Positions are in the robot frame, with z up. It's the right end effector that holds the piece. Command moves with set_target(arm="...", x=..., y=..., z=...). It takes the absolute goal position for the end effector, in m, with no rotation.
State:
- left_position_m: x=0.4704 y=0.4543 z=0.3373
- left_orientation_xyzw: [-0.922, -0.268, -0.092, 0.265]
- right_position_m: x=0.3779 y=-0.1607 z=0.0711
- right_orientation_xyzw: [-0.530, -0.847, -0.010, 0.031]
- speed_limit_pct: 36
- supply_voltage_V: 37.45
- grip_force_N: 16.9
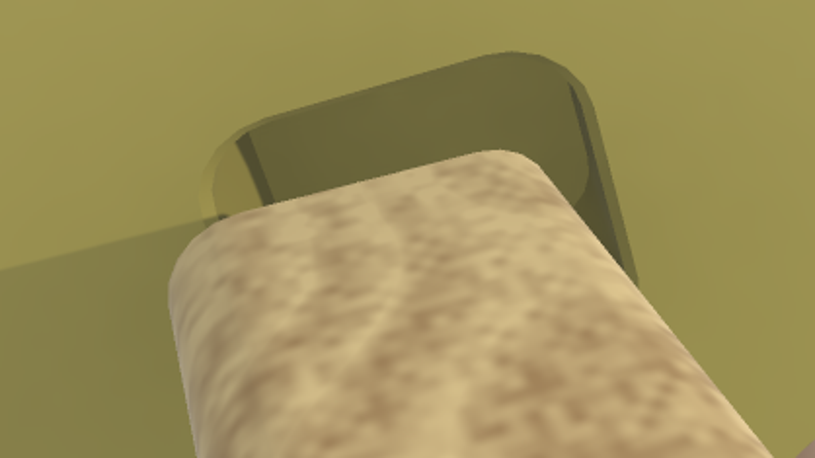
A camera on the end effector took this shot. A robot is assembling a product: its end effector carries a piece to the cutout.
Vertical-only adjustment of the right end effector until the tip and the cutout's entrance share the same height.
set_target(arm="right", x=0.3779, y=-0.1607, z=0.0598)

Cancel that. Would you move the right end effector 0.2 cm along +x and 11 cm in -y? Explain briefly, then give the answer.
Now at x=0.3779 y=-0.1607 z=0.0711
Move by x=0.0020 y=-0.1100 z=0.0000
x: 0.3779 + 0.0020 = 0.3799
y: -0.1607 - 0.1100 = -0.2707
z: 0.0711 + 0.0000 = 0.0711
Final answer: set_target(arm="right", x=0.3799, y=-0.2707, z=0.0711)

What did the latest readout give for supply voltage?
37.45 V
